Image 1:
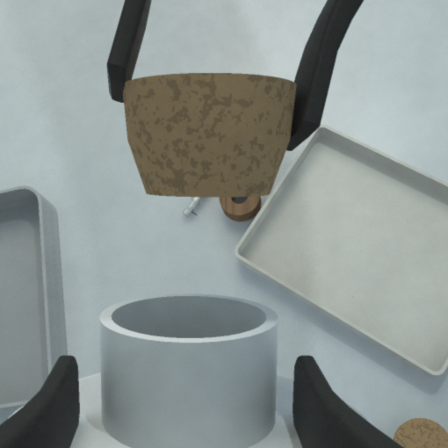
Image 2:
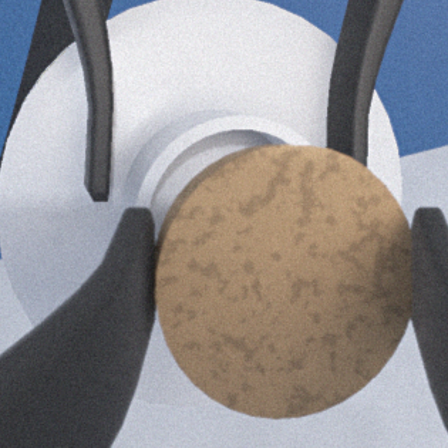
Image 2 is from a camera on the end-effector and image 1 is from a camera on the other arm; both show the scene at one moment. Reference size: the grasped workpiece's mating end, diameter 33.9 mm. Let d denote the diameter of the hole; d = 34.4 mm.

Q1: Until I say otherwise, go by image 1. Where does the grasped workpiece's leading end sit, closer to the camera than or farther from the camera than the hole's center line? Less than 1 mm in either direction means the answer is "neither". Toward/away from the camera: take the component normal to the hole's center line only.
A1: neither
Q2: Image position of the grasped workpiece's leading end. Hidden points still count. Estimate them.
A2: (207, 193)
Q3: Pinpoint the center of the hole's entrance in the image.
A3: (188, 314)
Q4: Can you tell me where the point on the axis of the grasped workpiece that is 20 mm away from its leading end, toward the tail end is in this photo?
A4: (208, 97)
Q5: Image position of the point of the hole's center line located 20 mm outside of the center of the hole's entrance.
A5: (189, 224)
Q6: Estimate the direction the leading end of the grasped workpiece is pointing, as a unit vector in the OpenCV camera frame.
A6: [0.00, 0.99, 0.14]
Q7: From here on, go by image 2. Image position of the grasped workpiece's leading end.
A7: (253, 246)
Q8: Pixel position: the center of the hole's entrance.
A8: (239, 221)
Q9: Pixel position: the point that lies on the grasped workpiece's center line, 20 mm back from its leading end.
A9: (287, 277)
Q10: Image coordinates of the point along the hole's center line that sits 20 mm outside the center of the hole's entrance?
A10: (266, 242)
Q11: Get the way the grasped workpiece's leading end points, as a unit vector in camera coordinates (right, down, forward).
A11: [-0.26, 0.02, 0.97]
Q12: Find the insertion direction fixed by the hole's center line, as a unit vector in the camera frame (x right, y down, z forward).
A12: [-0.26, 0.02, 0.97]
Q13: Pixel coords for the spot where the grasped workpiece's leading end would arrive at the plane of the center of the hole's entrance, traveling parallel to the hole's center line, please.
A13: (219, 217)
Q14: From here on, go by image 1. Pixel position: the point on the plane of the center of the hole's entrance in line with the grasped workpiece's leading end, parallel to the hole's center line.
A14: (206, 315)
